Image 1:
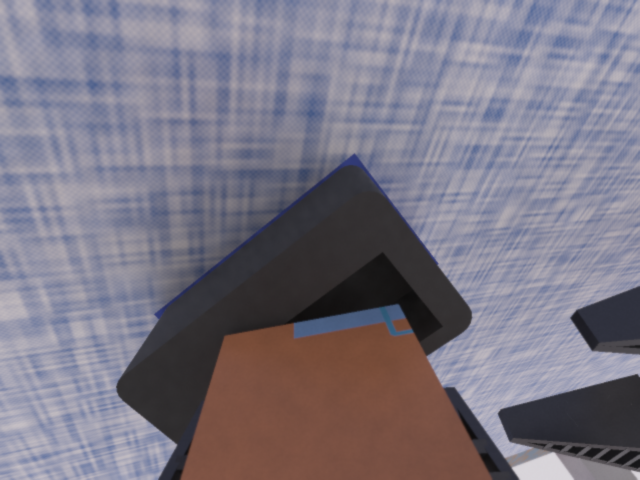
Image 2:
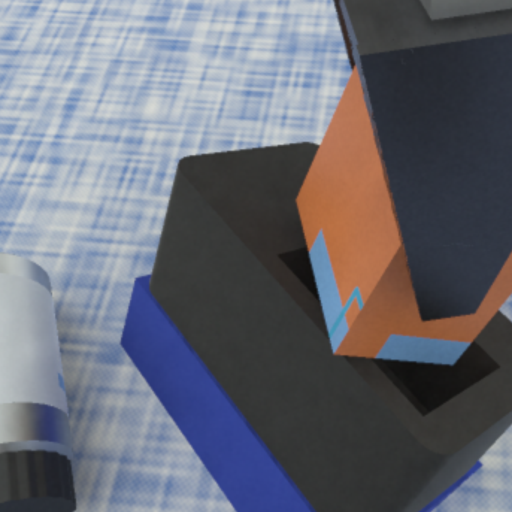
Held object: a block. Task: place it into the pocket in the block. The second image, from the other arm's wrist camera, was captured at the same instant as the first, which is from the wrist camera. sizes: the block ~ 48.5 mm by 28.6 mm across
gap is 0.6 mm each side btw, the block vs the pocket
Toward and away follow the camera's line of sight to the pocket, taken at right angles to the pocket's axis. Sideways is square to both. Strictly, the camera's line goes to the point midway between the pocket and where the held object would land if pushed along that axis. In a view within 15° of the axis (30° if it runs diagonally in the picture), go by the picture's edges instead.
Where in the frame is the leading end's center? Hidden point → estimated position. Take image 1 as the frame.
(320, 362)
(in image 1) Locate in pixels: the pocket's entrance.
(343, 340)
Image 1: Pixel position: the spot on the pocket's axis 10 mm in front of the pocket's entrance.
(346, 361)
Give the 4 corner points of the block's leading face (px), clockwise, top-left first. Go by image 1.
(227, 336), (396, 305), (406, 386), (249, 415)
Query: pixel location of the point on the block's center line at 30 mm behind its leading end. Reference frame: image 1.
(328, 445)
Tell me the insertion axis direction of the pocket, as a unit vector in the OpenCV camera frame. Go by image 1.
[-0.03, -0.33, 0.94]
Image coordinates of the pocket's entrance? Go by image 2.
(389, 311)
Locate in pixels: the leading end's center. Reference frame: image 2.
(368, 278)
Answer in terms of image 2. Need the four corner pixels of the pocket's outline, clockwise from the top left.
(276, 254), (363, 231), (500, 367), (423, 416)
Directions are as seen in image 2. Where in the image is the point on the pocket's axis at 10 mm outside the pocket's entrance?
(407, 280)
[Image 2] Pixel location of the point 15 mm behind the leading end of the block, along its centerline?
(396, 231)
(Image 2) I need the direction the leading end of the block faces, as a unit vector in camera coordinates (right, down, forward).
[-0.38, 0.68, 0.63]
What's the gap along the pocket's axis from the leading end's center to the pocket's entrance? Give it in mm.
2.6 mm
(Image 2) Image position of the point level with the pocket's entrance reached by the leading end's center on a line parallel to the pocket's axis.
(364, 285)
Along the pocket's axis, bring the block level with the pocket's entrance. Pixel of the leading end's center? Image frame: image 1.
(320, 357)
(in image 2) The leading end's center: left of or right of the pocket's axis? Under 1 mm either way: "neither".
Left
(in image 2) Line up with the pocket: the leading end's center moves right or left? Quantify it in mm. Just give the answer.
Right, 8.0 mm
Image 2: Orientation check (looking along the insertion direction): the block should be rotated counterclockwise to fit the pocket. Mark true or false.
True
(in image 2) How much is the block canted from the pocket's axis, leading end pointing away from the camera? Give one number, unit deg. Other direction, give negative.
0.8
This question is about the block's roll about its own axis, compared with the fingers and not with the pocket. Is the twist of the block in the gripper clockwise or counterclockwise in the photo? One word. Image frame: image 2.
counterclockwise
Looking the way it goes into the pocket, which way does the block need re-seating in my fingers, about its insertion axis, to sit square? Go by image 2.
Clockwise
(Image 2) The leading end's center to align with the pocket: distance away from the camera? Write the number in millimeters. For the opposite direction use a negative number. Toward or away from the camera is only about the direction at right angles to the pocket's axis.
-3.7
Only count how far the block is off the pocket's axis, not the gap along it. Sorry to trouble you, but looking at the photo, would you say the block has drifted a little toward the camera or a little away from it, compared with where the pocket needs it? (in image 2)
away
